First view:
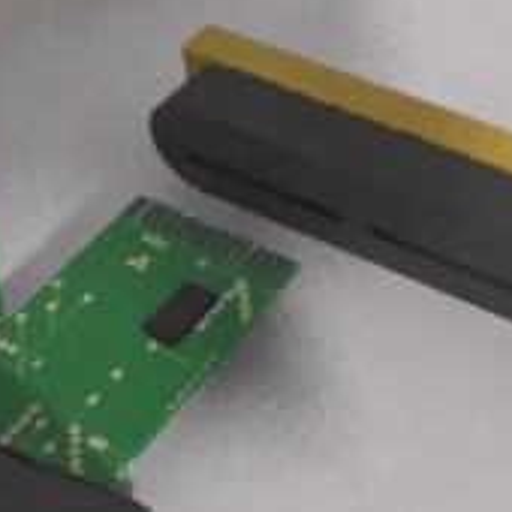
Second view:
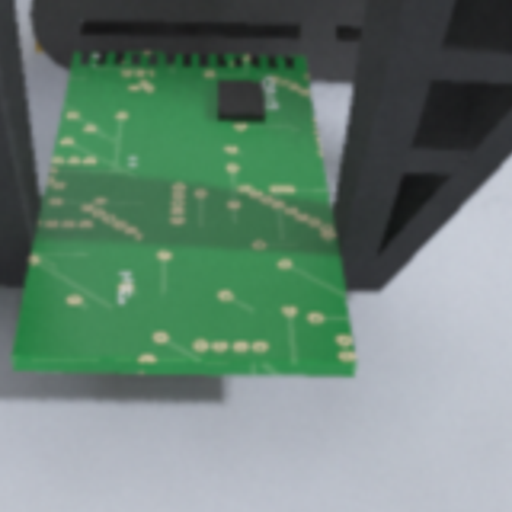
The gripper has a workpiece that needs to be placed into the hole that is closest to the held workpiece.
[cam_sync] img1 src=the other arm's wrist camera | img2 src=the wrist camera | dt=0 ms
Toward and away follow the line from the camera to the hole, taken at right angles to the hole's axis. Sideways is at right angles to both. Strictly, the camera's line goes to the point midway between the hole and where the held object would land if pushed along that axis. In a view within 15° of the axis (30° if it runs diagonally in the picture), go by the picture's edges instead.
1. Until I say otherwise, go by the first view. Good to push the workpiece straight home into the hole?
Yes. It's lined up and straight, so push it straight in.
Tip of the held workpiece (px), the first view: (218, 230)
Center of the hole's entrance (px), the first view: (261, 185)
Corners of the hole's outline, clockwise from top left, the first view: (183, 149), (340, 213), (342, 223), (186, 159)
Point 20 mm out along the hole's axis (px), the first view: (169, 281)
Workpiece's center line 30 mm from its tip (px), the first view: (63, 393)
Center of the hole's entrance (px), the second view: (190, 29)
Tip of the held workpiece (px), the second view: (189, 59)
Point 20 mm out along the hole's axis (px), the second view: (188, 95)
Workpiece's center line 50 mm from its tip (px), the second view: (185, 285)
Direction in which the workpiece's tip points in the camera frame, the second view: [0.01, -0.56, 0.83]
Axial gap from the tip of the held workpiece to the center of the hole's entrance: 9.7 mm
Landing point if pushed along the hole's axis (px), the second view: (190, 29)
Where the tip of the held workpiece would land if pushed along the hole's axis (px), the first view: (261, 185)
